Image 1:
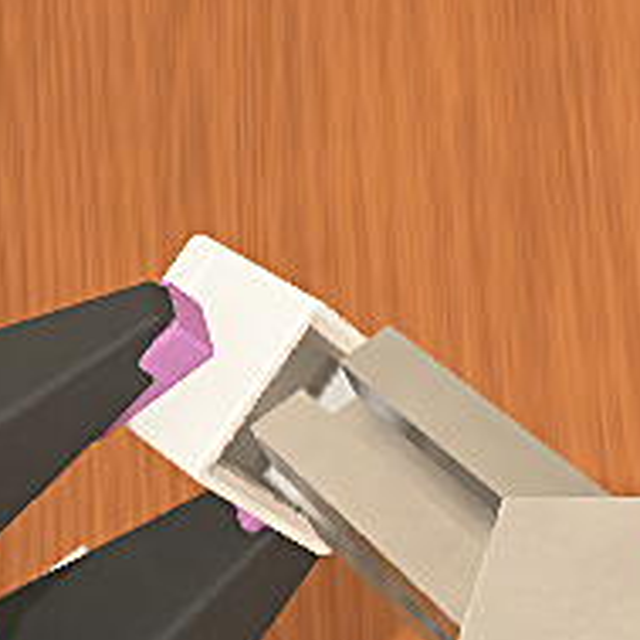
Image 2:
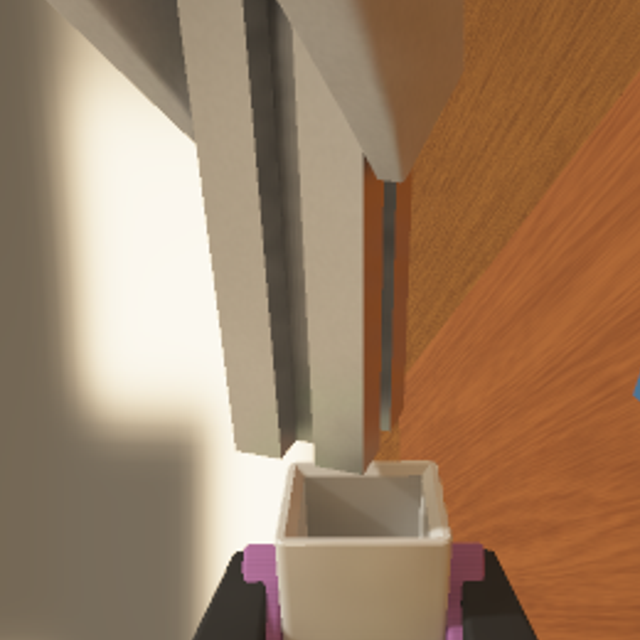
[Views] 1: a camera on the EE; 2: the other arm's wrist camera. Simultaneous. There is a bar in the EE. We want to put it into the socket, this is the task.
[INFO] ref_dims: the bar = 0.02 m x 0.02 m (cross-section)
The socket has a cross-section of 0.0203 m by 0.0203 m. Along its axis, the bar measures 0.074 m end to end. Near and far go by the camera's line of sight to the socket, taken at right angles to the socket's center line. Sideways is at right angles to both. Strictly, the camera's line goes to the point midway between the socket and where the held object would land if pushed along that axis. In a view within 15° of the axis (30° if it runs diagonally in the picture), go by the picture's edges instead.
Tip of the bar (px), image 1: (353, 434)
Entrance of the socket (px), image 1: (323, 436)
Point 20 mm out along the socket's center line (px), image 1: (418, 499)
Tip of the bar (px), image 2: (323, 429)
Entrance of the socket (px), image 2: (363, 497)
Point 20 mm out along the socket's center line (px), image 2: (362, 378)
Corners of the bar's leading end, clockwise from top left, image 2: (289, 391), (403, 409), (363, 475), (235, 451)
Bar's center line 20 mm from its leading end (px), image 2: (317, 301)
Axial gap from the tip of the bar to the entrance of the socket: 11.1 mm
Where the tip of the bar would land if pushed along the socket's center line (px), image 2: (325, 491)
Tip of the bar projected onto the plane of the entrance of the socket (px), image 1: (301, 400)
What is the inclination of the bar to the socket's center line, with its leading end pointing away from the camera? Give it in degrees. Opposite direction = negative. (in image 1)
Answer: 0
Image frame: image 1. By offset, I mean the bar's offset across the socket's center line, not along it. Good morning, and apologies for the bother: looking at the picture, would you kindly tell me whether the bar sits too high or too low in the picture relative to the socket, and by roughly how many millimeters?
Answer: Too high, by 2.2 mm
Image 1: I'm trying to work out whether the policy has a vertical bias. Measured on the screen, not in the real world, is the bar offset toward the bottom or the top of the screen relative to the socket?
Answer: Top
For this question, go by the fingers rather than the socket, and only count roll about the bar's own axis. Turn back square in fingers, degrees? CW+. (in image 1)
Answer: +17°
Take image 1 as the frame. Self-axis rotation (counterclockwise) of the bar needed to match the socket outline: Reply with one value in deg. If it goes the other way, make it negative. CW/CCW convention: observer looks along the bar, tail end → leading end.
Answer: 19
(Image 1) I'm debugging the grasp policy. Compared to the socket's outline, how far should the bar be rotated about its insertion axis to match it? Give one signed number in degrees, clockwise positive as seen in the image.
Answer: -19°
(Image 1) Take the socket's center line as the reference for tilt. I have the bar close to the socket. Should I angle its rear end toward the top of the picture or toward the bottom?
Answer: Top
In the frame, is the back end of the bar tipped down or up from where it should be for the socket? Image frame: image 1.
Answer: down
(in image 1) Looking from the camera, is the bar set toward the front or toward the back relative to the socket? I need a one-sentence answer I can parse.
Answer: It is set toward the front.
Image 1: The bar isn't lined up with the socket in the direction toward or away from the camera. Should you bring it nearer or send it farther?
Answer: Farther
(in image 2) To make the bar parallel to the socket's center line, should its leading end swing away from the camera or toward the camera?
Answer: Toward
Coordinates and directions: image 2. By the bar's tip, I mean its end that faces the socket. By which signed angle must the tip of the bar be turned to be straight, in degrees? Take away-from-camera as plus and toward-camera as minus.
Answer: -6°
